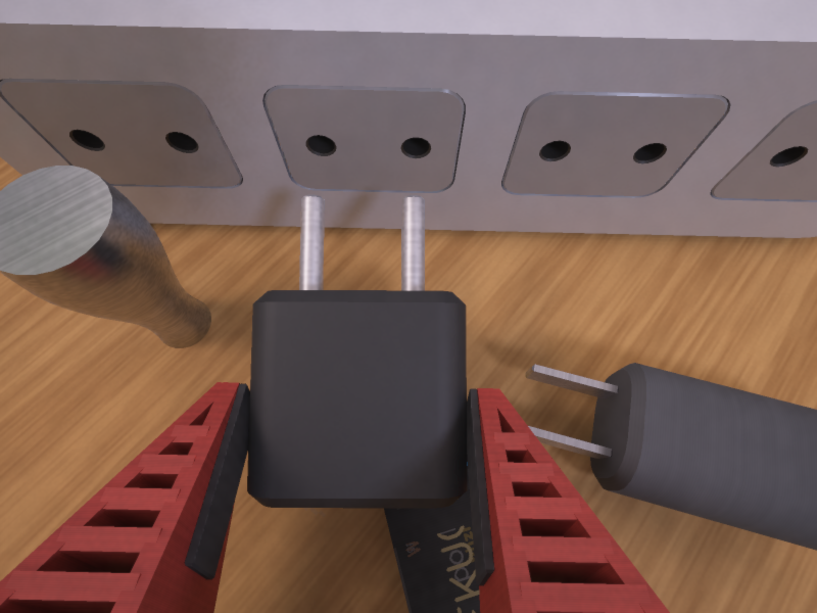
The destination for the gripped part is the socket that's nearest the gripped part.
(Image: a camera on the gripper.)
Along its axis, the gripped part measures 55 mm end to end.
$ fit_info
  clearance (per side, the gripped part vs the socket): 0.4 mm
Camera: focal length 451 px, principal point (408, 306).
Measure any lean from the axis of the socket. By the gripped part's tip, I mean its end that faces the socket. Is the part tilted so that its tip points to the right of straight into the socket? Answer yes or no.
no

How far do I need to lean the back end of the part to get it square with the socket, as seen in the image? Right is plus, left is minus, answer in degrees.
-3°

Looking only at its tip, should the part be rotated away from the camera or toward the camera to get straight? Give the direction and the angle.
Away from the camera, 17°

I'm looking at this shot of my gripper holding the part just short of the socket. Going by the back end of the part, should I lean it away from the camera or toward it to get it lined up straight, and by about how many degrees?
Toward the camera, 17°

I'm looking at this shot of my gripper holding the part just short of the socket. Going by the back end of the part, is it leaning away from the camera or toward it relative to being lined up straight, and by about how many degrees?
Away from the camera, 17°
